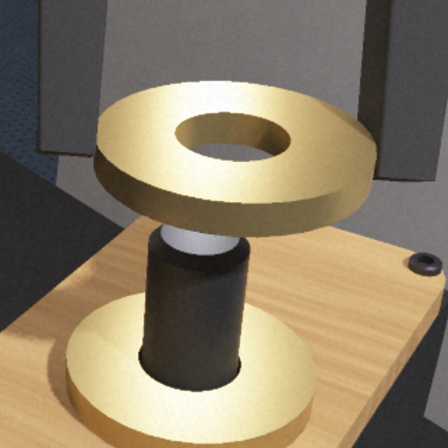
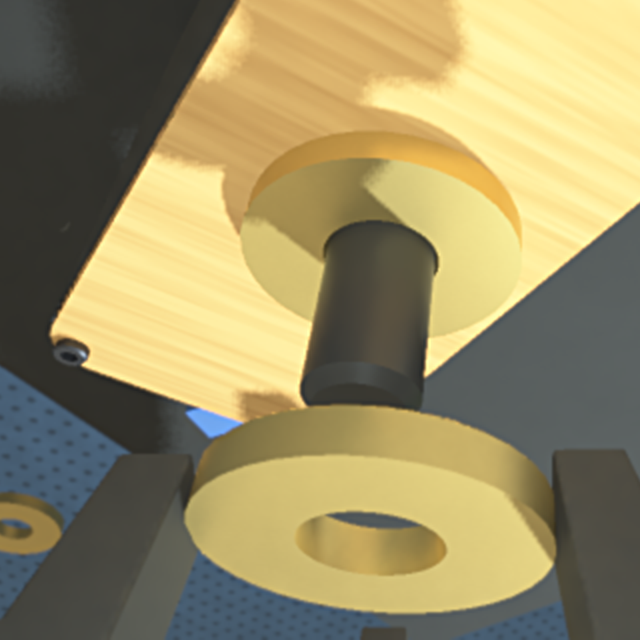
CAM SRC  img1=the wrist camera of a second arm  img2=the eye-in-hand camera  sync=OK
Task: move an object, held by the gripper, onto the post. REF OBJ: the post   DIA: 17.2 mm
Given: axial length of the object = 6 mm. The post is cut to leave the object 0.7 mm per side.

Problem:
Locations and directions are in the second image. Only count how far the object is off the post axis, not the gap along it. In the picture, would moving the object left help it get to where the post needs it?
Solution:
Yes
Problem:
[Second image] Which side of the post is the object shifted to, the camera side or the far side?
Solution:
The camera side, 1 mm.
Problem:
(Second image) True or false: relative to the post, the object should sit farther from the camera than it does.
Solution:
True
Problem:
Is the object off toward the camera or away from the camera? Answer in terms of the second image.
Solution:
toward the camera
